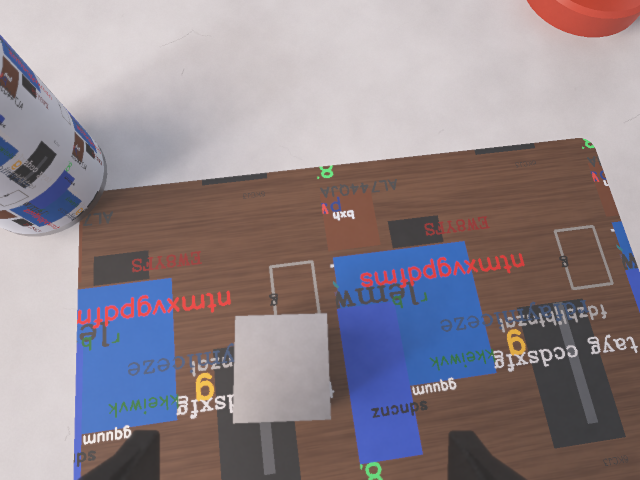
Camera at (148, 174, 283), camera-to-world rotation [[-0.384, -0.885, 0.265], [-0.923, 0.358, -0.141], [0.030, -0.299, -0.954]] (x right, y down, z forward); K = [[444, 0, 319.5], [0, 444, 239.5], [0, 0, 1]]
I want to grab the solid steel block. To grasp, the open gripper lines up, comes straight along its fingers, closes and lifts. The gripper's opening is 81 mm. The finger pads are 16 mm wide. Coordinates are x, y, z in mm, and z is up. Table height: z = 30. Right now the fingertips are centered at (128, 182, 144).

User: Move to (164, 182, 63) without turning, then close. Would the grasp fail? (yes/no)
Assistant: no

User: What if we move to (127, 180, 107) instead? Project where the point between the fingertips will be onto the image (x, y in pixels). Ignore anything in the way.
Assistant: (311, 443)

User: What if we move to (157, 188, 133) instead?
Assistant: (254, 369)
